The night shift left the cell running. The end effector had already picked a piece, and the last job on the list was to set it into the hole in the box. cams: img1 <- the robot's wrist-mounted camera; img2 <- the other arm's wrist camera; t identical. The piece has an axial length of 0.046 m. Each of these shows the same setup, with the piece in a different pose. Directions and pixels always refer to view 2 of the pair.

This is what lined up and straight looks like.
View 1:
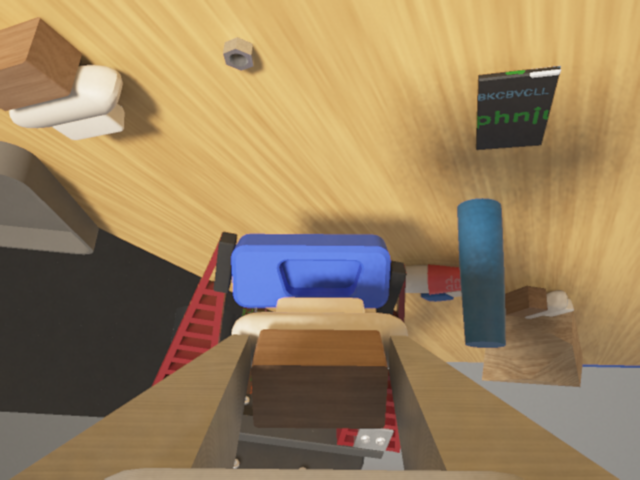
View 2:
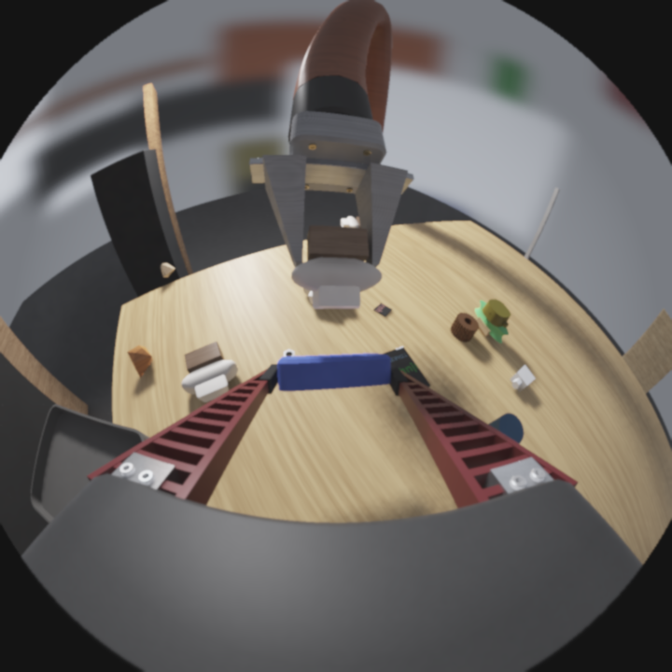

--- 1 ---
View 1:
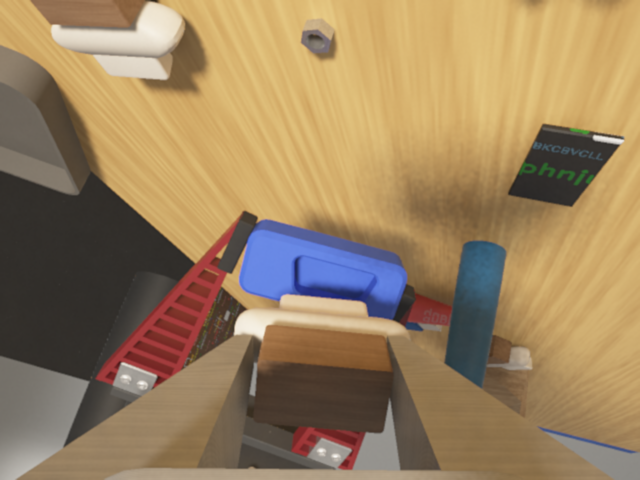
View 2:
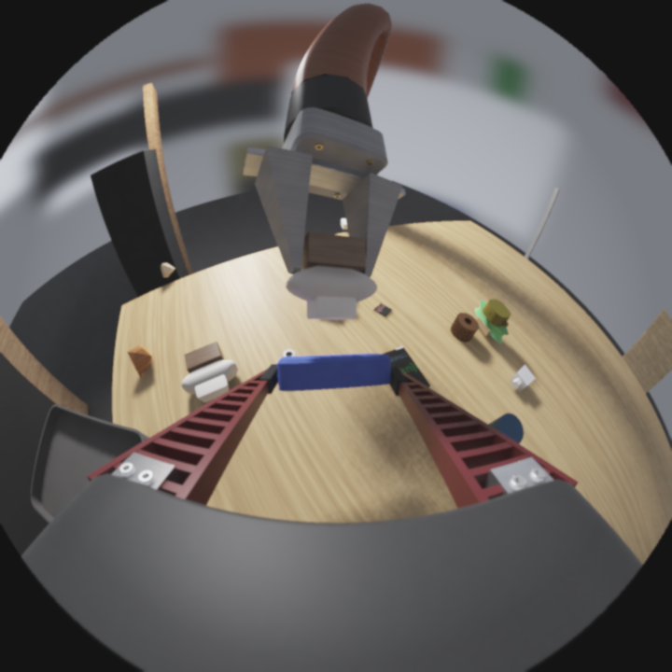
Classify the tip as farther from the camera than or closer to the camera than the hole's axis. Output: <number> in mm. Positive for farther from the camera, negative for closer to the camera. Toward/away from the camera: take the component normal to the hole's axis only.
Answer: -2.8

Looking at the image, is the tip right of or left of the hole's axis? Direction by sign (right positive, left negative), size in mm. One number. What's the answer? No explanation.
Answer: -2.7

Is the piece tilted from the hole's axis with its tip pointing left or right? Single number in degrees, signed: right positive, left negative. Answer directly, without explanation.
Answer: -0.5

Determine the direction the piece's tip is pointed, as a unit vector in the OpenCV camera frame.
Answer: [0.02, 1.00, 0.01]

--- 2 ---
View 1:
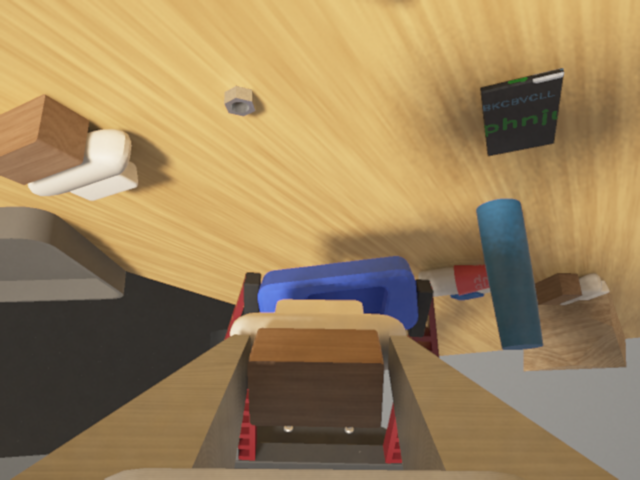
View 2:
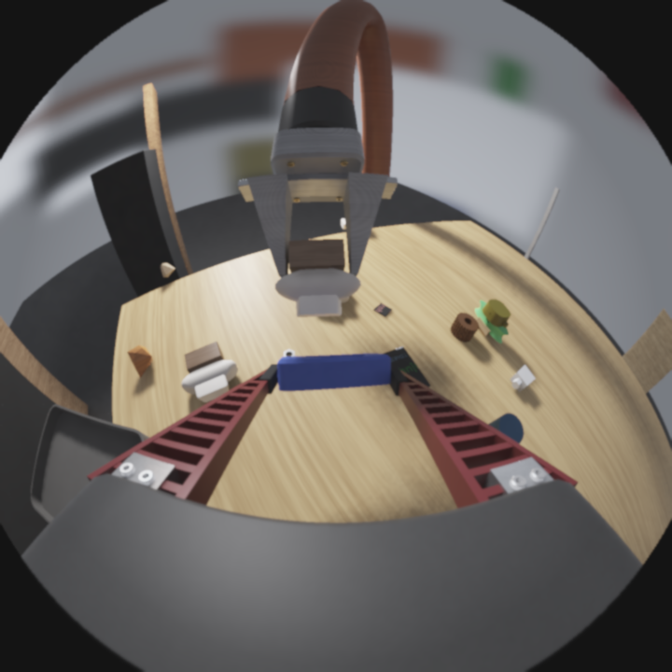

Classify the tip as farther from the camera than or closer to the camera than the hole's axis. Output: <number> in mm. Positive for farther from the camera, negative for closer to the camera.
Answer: +9.6

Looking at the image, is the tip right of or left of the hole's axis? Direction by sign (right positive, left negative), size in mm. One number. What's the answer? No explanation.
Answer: -11.5

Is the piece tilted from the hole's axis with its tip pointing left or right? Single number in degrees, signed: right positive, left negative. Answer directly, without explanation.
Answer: +0.9

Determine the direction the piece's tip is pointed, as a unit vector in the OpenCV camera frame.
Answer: [0.05, 1.00, -0.02]
